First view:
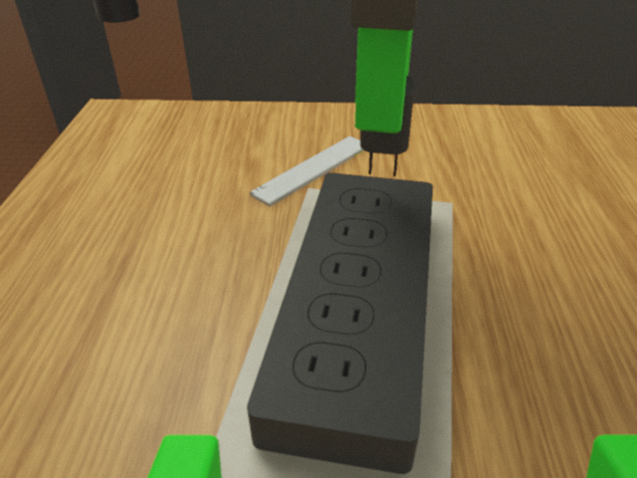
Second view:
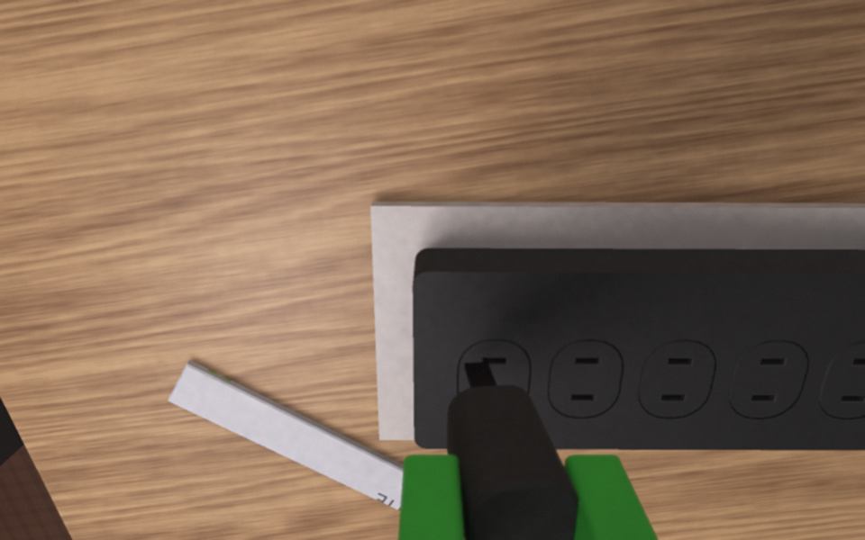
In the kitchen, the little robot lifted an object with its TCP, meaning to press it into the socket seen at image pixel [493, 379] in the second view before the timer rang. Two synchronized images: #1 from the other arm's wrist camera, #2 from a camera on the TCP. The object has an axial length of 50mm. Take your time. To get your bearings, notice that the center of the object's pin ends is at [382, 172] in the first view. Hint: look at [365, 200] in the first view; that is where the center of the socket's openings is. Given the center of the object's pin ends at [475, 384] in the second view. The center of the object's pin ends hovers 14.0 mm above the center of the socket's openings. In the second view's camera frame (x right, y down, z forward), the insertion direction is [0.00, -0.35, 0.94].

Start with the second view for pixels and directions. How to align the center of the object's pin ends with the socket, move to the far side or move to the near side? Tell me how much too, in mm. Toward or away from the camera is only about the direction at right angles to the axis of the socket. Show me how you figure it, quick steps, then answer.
The second view: tip at [475, 384], socket at [493, 379]
The first view: tip at [382, 172], socket at [365, 200]
Let g be the gap along the axis, d the offset away from the second view's camera, and s the offset to the right in the second view
s ≈ -5.5 mm
In the second view it looks 0.3 mm out along the axis: 0.54 g + 0.84 d + 0.03 s = 0.3
In the first view it looks 15.0 mm out along the axis: 0.82 g - 0.05 d - 0.57 s = 15.0
Solving: g = 14.0 mm, d = -8.4 mm
=> Far side, 8.4 mm
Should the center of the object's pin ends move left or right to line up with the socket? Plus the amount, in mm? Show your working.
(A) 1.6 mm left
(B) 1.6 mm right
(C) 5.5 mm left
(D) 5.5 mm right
Tip at [475, 384], socket at [493, 379]
Gap along the axis ≈ 14.0 mm
Pushed straight in, it lands at [471, 358]
Its miss has a component of 18.4 px left
Scale that way ≈ 3.36 px/mm
Offset = 18.4 / 3.36 = 5.5 mm
=> D
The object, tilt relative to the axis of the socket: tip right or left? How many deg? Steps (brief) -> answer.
Tip at [475, 384]
50 mm back along its center line: [524, 534]
If it were straight, that would be at [495, 534]
The difference has a component of 28.4 px right
At about 5.46 px/mm, that's 28.4 / 5.46 = 5.2 mm
Its back end leans asin(5.2 / 50) = 6° that way, so its tip points left
=> Left, 6°
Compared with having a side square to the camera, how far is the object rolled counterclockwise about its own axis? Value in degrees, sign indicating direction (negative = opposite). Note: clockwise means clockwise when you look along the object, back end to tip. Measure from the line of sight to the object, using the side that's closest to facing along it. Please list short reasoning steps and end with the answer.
Across its tip, its midline runs from [463, 385] to [486, 383]
Square to the camera, that would run from [464, 388] to [486, 380]
So it's rolled about 17° clockwise
=> -17
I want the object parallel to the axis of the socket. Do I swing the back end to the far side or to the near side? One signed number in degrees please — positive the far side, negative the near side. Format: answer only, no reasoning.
-1
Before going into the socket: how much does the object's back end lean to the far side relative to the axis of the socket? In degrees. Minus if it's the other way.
1
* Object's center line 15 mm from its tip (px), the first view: [384, 148]
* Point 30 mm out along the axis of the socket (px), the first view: [368, 150]
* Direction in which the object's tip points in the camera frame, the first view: [0.02, 0.70, 0.71]
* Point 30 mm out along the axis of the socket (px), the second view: [506, 445]
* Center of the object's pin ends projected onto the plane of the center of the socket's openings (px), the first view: [380, 194]
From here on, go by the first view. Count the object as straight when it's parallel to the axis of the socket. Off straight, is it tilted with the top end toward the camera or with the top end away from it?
Top toward
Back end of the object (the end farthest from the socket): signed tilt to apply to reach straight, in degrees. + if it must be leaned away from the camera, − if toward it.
6°
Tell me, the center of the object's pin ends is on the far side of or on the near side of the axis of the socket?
Far side
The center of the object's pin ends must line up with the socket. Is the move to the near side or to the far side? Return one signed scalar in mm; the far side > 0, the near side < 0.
-6.3
